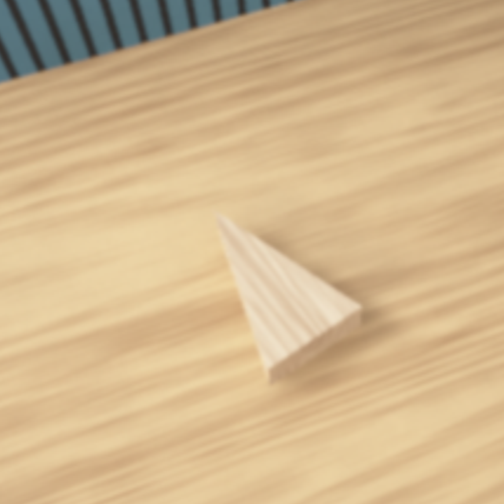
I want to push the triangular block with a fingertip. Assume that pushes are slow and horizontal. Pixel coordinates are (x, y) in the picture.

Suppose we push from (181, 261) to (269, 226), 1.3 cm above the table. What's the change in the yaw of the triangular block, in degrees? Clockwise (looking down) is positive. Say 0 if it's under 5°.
36
